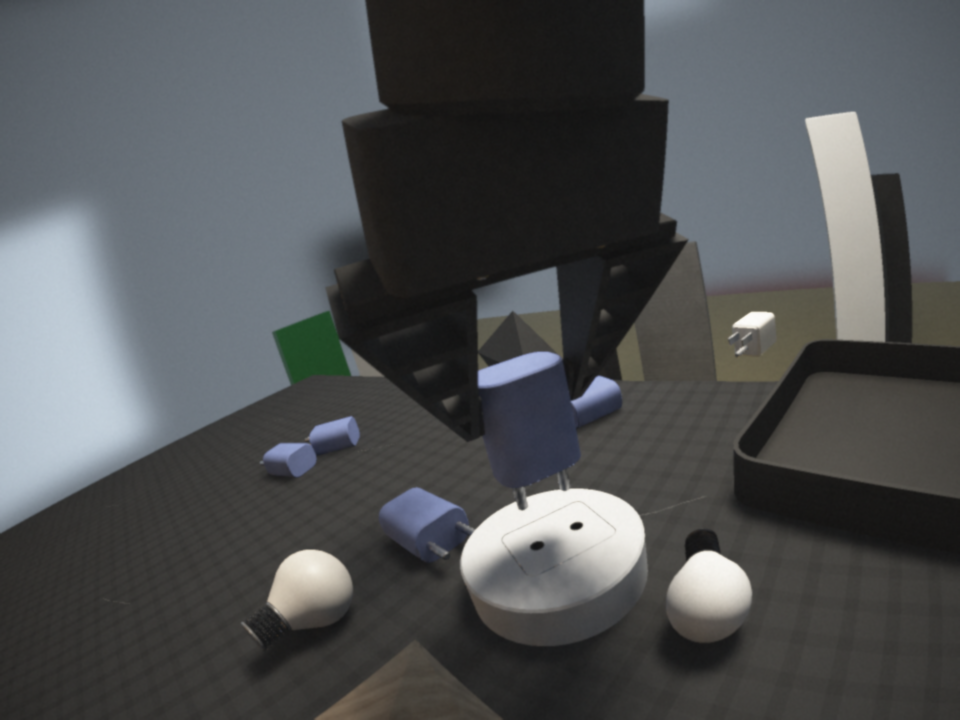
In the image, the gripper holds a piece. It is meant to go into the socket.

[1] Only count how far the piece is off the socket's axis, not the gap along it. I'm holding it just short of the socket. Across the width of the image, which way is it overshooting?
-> To the left.

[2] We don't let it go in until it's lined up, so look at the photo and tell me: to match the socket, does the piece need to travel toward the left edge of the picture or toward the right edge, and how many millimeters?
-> Toward the right edge, 1 mm

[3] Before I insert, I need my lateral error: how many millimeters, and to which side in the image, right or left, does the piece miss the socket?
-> 1 mm, left

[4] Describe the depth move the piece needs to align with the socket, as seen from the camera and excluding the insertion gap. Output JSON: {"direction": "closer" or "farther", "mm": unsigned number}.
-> {"direction": "farther", "mm": 1}

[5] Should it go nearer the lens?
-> No
